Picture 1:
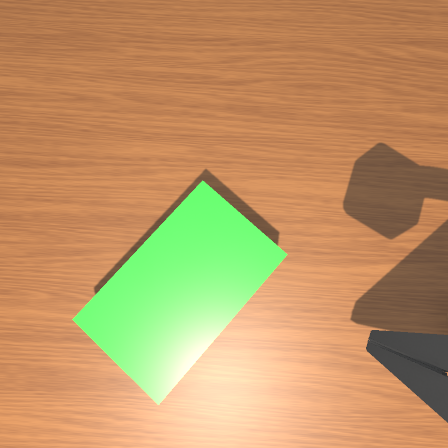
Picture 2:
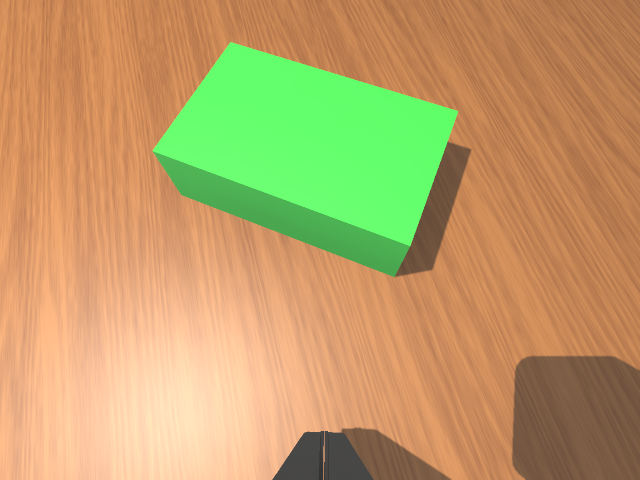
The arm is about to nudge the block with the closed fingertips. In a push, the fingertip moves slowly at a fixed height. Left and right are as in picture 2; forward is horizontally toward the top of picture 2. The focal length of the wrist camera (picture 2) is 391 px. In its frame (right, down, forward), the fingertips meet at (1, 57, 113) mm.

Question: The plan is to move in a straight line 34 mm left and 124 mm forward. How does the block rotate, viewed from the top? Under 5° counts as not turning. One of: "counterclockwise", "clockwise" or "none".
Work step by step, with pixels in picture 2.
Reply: The push goes from (324, 438) to (242, 105).
In picture 2, it goes mostly up.
The center of mass is at (309, 156). Projected to the push's height, it's at (309, 142).
The push's line passes left of the center of mass.
Pushing up, left of the center of mass, turns it clockwise.
Answer: clockwise

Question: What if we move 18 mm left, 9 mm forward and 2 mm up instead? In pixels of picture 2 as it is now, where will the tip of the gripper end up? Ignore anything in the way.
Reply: (261, 404)

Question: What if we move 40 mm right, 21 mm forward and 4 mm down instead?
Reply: (449, 365)

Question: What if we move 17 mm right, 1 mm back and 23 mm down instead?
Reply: (373, 436)
